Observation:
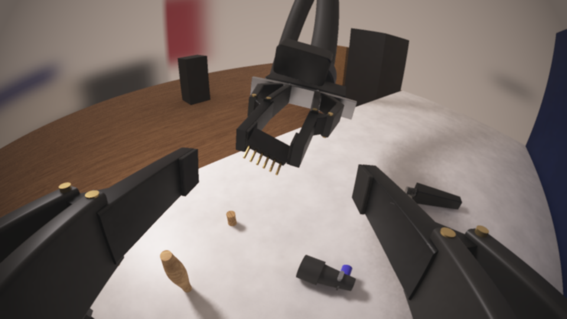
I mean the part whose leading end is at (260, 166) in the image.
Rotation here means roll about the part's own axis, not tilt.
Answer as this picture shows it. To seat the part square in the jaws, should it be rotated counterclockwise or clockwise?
counterclockwise
